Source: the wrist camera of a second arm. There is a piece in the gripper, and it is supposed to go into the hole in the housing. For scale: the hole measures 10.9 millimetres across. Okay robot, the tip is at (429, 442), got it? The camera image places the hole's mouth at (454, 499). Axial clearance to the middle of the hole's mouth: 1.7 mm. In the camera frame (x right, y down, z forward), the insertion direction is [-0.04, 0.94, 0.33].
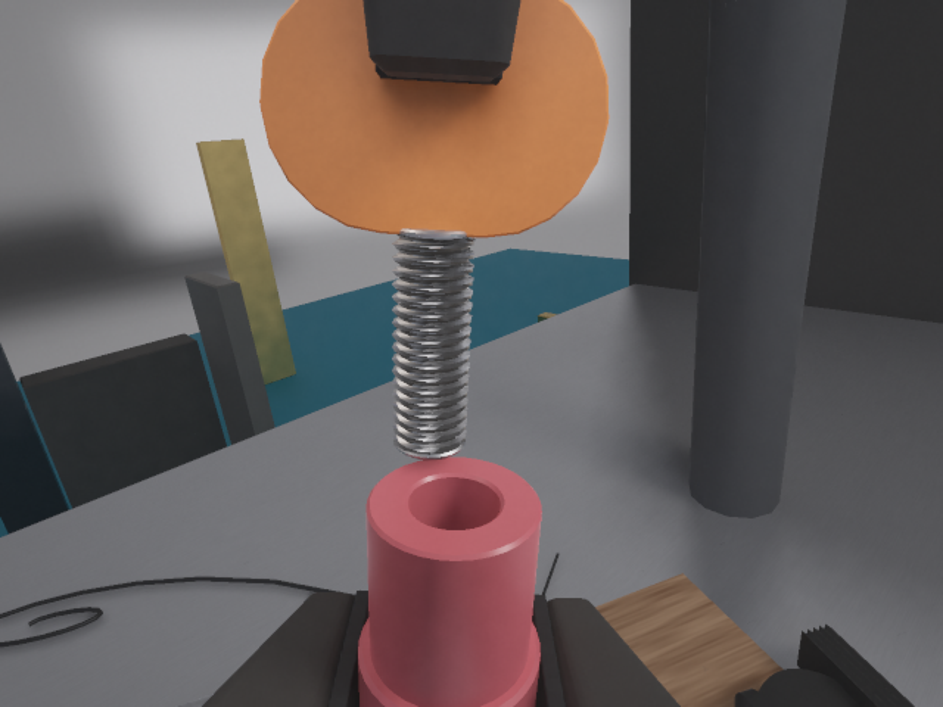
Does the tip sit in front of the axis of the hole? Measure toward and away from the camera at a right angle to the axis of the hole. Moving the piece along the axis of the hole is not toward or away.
No
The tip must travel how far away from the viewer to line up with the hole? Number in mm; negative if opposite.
-10.6
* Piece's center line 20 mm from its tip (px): (432, 298)
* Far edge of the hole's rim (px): (454, 474)
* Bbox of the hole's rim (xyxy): [408, 474, 500, 527]
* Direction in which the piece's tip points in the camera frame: [-0.05, 0.94, 0.34]
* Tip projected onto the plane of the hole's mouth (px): (429, 454)
